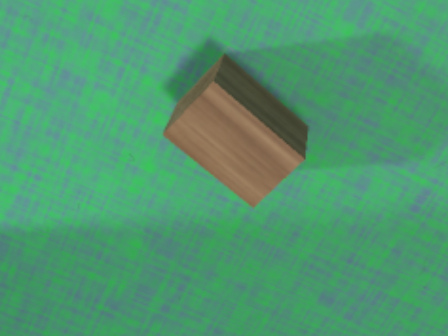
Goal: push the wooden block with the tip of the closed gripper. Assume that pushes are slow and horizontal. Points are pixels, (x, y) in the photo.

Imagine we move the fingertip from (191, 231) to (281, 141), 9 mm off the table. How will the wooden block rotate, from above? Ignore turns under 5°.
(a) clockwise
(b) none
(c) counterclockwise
c
